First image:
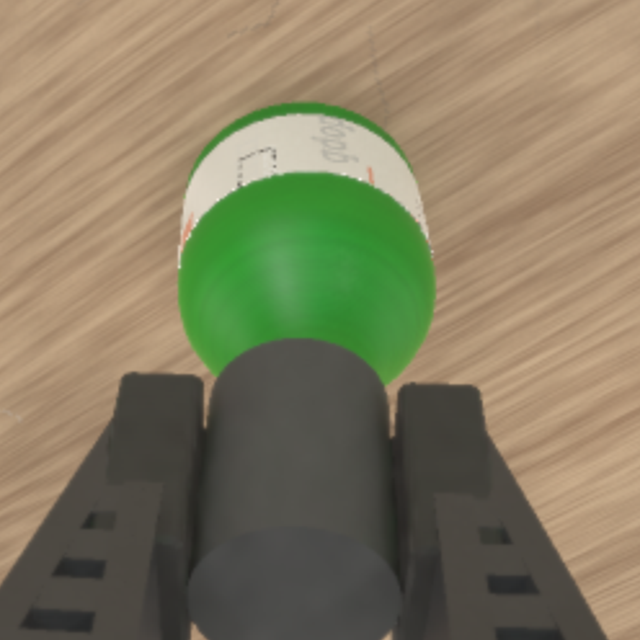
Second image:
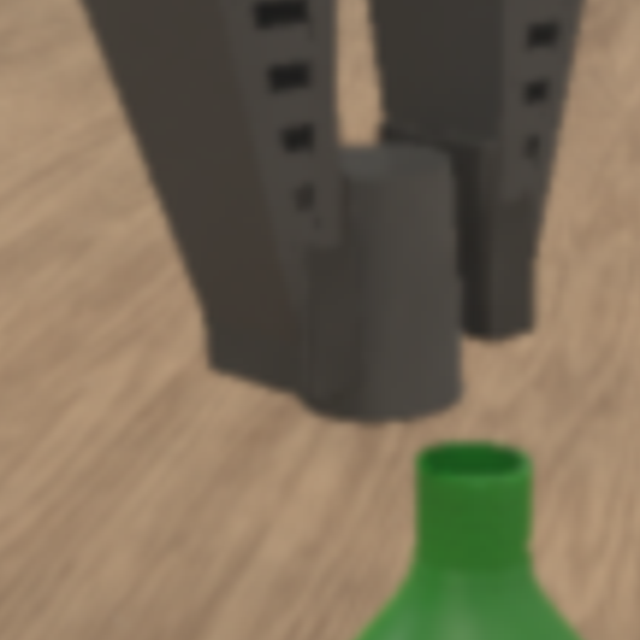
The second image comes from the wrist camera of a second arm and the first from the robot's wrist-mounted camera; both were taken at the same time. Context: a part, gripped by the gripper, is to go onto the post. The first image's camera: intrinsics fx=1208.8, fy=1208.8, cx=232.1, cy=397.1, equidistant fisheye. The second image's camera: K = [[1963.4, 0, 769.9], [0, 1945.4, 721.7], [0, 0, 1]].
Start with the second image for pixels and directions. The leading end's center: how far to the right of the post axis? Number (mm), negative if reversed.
-10.5
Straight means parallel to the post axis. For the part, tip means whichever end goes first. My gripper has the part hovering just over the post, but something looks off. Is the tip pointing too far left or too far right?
Too far right.
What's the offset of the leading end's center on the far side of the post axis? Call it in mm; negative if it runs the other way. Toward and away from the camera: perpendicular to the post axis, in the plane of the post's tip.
7.1
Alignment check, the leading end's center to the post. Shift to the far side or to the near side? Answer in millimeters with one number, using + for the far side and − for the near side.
-7.1
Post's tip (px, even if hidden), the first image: (316, 464)
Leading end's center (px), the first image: (298, 409)
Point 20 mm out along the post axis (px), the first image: (323, 600)
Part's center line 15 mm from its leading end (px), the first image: (296, 508)
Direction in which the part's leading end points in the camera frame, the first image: [0.06, -0.62, 0.79]
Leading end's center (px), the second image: (381, 398)
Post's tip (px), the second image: (474, 459)
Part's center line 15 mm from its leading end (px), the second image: (371, 270)
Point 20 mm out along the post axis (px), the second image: (476, 288)
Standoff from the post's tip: 4.5 mm
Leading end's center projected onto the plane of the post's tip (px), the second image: (382, 435)
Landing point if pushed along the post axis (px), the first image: (297, 381)
